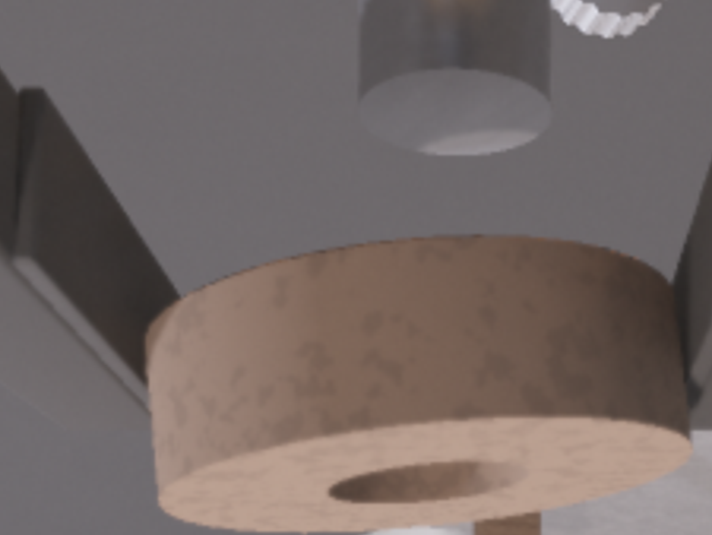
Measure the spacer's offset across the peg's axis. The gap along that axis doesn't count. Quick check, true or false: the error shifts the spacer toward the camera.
False

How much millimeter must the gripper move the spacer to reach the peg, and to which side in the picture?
3.3 mm to the right

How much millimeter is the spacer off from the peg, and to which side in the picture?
3.3 mm to the left

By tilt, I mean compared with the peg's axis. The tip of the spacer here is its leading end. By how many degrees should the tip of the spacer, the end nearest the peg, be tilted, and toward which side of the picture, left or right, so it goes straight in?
6° to the right
